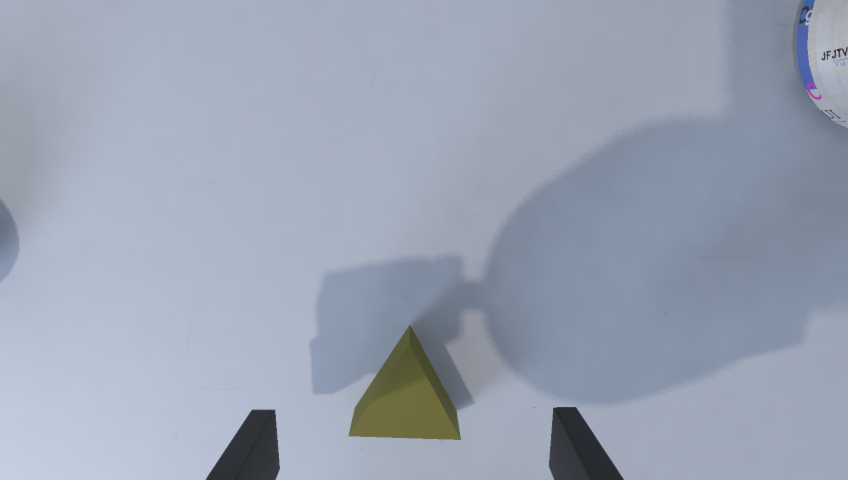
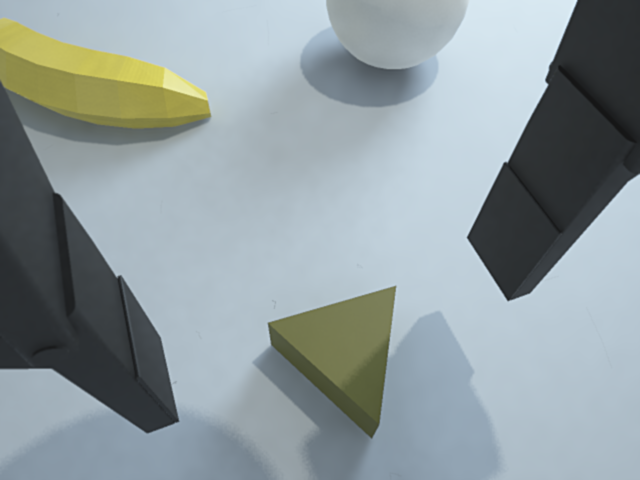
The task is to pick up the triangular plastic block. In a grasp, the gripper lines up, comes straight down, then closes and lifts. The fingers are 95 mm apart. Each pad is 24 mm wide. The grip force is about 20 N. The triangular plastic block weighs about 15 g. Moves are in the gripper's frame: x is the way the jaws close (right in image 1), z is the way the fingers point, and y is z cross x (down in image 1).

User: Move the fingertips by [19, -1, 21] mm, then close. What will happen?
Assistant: It's held firmly, and lifts cleanly.

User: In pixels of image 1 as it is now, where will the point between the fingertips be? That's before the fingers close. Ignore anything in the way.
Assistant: [462, 400]
